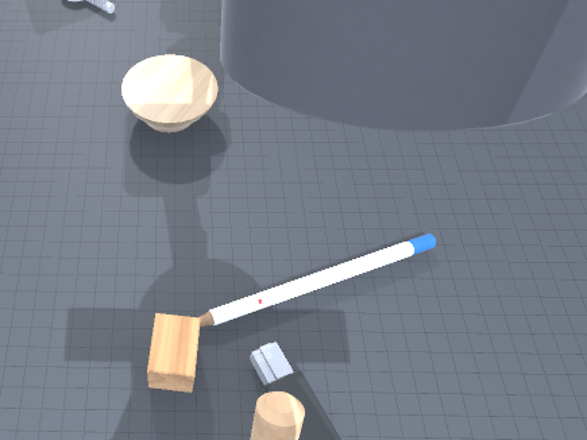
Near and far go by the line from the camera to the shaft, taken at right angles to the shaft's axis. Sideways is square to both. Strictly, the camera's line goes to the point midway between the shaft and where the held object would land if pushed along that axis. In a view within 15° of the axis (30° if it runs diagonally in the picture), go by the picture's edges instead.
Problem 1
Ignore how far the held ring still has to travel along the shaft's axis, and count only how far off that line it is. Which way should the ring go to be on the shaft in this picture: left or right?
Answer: left
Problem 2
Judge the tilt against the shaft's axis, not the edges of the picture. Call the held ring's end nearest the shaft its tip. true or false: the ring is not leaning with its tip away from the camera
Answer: false
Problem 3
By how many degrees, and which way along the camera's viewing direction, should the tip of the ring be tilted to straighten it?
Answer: 11° toward the camera
